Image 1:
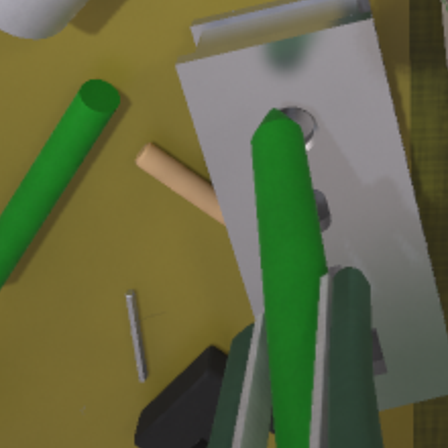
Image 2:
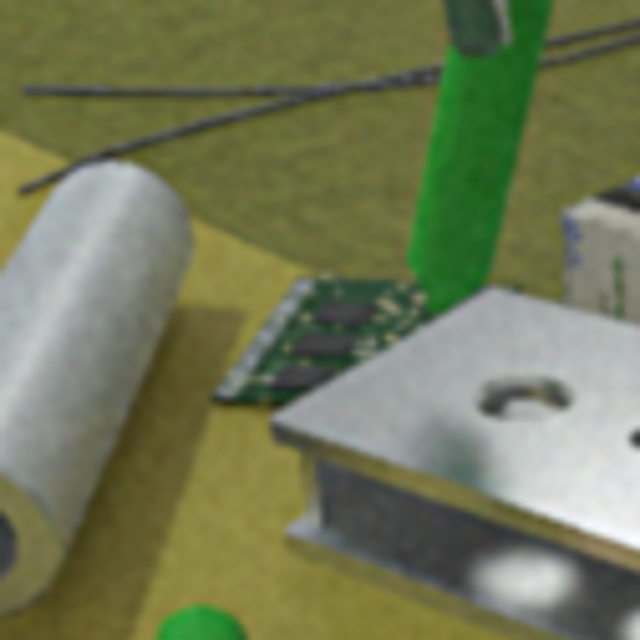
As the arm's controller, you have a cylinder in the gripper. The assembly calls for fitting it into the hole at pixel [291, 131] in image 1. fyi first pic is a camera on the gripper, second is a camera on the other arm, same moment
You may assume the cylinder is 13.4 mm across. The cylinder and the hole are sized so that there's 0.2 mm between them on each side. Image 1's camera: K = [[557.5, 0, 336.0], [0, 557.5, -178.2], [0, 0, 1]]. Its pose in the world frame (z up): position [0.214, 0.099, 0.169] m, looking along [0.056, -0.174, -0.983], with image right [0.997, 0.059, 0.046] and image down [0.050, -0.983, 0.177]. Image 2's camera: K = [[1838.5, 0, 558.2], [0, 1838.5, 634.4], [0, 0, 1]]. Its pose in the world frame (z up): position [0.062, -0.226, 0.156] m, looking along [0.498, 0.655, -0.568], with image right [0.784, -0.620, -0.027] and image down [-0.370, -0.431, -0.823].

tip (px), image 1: (273, 112)

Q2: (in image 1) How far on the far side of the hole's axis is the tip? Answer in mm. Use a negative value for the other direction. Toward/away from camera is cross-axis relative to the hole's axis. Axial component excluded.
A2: -14.6
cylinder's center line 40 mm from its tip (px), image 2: (492, 64)
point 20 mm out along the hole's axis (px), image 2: (518, 278)
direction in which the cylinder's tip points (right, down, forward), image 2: [-0.23, 0.78, 0.58]
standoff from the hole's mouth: 11.1 mm
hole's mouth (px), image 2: (523, 398)
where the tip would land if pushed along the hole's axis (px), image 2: (443, 375)
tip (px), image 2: (438, 311)

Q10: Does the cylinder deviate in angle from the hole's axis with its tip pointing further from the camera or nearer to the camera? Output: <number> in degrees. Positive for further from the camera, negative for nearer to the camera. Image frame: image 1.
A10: -10.7

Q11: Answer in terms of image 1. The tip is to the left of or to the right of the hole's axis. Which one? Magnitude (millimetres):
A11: left, 5.2 mm
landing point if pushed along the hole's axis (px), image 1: (276, 85)

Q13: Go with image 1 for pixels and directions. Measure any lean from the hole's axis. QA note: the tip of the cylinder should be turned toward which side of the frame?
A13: Right

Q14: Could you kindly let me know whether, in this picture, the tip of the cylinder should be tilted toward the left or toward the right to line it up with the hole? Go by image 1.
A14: The tip should be tilted toward the right.
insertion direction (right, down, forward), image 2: [0.03, 0.82, 0.57]
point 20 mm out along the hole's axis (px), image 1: (288, 187)
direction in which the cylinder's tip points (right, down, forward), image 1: [-0.21, -0.36, 0.91]
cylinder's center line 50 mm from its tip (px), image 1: (303, 336)

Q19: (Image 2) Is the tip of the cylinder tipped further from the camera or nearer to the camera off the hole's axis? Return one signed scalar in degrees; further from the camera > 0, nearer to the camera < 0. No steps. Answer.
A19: 2.9

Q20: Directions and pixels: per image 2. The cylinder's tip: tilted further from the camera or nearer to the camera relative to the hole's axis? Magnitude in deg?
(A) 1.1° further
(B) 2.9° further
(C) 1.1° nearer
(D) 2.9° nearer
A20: B
